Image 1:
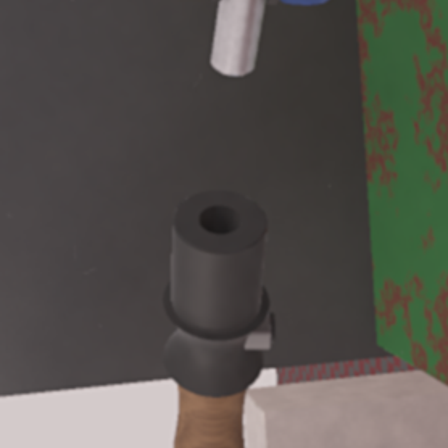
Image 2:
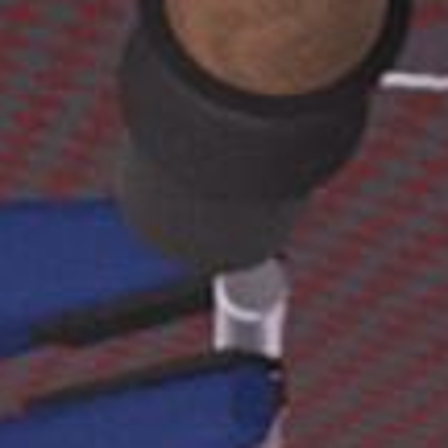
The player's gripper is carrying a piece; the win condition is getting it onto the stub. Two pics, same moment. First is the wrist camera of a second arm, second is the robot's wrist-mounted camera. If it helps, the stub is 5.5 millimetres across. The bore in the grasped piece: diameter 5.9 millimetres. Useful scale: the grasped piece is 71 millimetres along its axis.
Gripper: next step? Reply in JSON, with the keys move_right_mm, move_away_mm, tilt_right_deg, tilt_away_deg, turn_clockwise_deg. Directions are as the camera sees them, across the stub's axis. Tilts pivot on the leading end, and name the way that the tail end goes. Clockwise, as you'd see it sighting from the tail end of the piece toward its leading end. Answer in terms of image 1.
{"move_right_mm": -1.6, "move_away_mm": 3.0, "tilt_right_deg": -5, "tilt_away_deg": -7, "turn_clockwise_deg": 0}
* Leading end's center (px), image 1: (219, 219)
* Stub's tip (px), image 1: (232, 66)
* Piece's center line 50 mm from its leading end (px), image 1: (209, 433)
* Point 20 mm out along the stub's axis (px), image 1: (212, 194)
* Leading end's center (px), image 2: (212, 186)
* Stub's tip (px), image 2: (252, 284)
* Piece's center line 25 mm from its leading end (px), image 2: (263, 29)
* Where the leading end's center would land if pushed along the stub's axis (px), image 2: (211, 268)
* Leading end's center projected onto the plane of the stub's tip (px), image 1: (242, 79)
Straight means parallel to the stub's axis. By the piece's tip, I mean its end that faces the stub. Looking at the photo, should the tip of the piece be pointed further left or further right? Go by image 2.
It should be pointed further right.
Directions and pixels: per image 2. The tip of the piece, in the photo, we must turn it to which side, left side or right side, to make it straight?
right
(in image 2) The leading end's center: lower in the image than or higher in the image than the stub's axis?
Higher
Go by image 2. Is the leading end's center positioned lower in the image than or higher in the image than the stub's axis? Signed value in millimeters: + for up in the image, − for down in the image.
1.3
